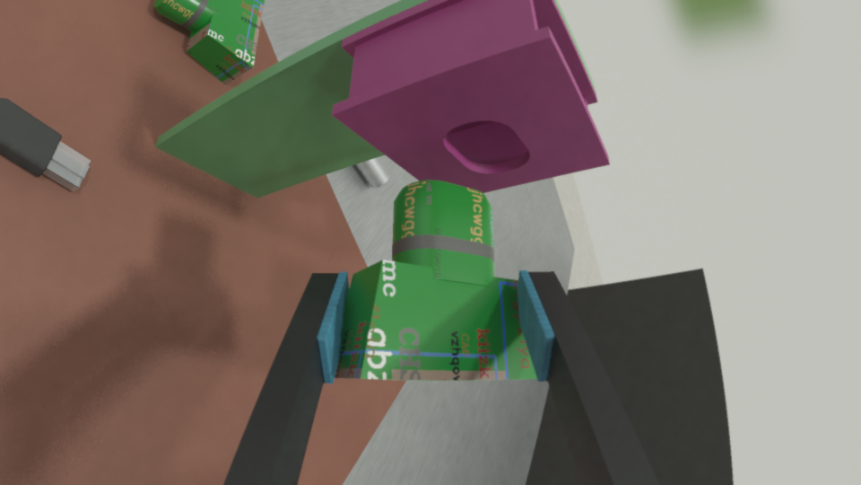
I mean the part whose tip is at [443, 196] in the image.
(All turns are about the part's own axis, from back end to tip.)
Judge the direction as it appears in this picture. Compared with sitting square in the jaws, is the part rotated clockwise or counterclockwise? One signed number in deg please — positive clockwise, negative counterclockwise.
31

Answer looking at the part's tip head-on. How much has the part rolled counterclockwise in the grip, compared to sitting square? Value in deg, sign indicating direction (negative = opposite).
31

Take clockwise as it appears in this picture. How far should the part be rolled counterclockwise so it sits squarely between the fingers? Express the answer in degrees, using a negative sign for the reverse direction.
31

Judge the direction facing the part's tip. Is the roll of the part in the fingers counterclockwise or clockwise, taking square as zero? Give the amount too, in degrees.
counterclockwise, 31 deg
